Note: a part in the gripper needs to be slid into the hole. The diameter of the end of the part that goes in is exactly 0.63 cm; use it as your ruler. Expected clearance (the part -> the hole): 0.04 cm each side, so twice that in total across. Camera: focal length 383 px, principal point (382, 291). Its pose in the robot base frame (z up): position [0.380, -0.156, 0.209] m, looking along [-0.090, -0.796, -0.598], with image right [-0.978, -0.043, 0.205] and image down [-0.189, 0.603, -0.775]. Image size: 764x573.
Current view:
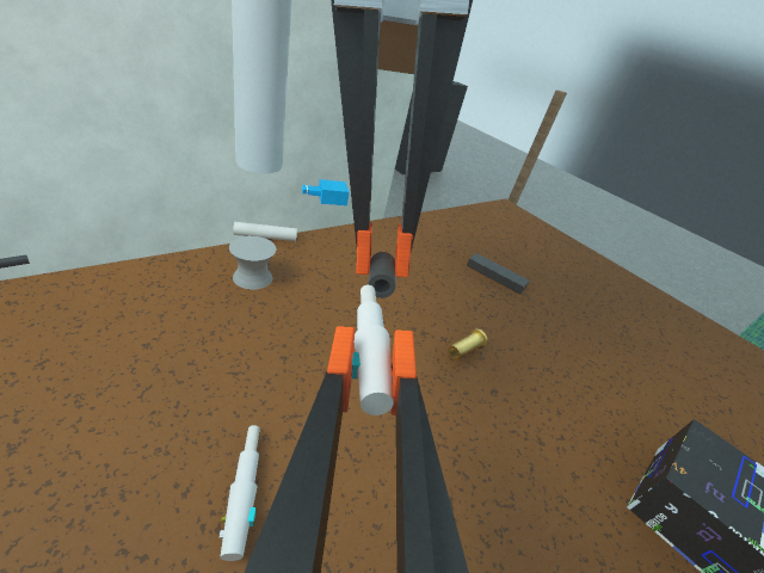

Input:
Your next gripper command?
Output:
Tilt the part's rear end 6° to the left, pivoting on its tip. Move the part 6.0 mm to the right and 1.3 mm away from the viewer. Then push it straight in.
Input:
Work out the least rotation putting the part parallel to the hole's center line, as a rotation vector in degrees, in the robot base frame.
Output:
[-1, 1, -5]
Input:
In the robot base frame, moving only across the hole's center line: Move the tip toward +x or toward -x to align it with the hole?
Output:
-x
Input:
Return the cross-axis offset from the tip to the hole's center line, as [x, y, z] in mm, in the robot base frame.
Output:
[-6.2, 0.1, -0.5]
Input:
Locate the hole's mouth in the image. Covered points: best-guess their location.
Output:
(381, 286)
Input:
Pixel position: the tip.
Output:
(367, 290)
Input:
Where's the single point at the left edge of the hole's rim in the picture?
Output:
(373, 285)
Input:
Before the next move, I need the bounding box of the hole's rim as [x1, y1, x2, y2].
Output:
[373, 279, 389, 293]
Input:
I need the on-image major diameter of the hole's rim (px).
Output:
16
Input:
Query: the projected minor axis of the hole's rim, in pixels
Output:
14
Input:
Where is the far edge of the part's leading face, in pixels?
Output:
(367, 296)
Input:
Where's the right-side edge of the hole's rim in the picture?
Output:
(389, 287)
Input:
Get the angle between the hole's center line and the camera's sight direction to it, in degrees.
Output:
31
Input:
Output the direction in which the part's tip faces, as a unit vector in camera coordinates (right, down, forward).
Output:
[-0.07, -0.53, 0.85]
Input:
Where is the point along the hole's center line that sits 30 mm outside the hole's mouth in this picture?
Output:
(379, 326)
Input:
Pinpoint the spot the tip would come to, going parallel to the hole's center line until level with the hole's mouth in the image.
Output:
(368, 282)
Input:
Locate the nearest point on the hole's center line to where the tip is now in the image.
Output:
(381, 294)
